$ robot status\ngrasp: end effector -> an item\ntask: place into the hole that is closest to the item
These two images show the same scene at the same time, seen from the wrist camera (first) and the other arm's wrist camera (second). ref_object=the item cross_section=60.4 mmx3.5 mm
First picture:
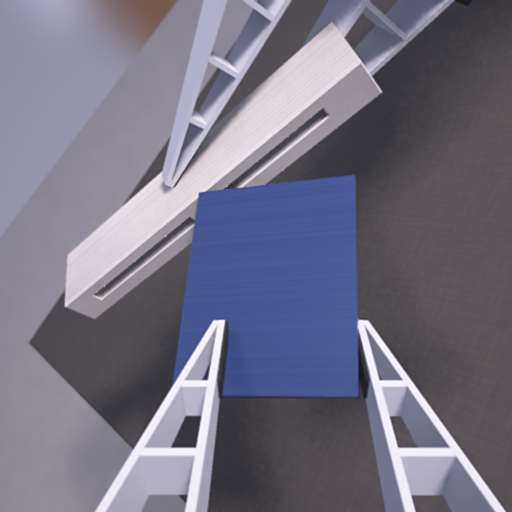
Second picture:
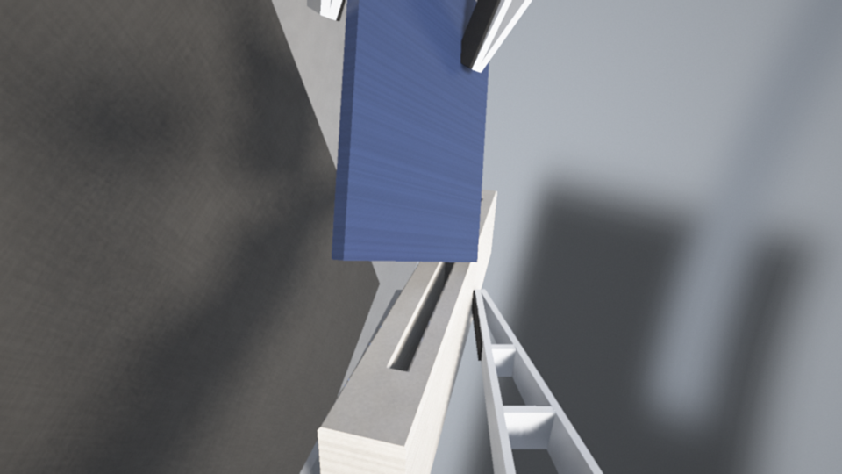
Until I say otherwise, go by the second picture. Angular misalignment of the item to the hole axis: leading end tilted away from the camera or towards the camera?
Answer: Towards
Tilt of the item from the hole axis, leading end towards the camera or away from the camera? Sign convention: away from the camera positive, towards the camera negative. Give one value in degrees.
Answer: -23.7
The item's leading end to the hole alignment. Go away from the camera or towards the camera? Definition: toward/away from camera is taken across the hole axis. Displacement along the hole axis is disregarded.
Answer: Towards
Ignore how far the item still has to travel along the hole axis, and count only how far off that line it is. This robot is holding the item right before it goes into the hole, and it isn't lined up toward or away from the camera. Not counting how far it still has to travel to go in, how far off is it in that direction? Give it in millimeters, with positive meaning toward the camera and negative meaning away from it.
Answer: -0.6 mm
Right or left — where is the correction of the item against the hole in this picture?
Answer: Right
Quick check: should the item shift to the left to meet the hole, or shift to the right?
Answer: It should shift to the right.
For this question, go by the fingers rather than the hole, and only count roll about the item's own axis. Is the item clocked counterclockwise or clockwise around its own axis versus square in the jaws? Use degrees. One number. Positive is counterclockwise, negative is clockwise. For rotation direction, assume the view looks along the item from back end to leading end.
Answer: 15.2
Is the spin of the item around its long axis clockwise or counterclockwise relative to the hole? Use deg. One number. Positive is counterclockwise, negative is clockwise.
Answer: -21.0
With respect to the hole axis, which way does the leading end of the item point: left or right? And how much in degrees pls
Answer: Left, 0.9°
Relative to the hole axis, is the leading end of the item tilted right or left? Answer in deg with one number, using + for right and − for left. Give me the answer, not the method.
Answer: -0.9
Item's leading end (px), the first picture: (274, 186)
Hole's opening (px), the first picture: (262, 164)
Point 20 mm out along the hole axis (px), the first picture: (274, 197)
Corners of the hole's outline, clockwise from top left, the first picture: (202, 207), (323, 109), (328, 116), (208, 212)
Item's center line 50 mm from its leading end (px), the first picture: (266, 312)
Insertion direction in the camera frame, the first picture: [-0.22, -0.73, 0.65]
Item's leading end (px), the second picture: (419, 261)
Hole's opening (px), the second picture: (430, 298)
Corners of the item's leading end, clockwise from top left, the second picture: (331, 259), (467, 262), (477, 262), (343, 260)
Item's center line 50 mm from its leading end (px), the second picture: (430, 71)
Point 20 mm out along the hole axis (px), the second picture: (434, 229)
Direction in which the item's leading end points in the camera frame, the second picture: [-0.06, 1.00, -0.01]
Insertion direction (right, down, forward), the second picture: [-0.03, 0.92, 0.39]
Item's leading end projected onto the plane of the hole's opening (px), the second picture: (417, 297)
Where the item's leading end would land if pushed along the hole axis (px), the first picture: (268, 169)
